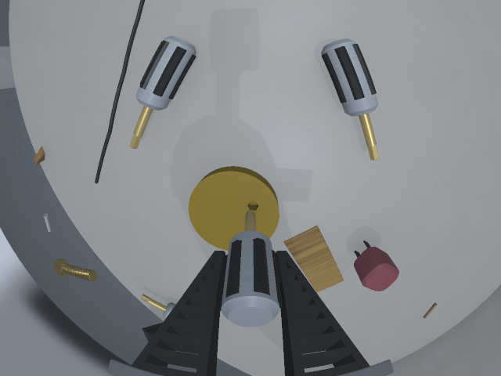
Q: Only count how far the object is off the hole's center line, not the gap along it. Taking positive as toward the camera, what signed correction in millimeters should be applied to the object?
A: +6 mm
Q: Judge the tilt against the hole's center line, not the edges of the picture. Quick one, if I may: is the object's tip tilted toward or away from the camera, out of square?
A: Toward
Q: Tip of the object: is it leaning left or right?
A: Left.
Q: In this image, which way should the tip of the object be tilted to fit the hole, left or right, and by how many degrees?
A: Right, 4 degrees
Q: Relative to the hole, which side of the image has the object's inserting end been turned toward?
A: Left
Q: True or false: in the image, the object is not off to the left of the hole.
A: False
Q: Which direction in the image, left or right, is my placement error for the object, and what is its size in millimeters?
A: Left, 1 mm
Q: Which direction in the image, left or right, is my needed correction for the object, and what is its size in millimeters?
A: Right, 1 mm
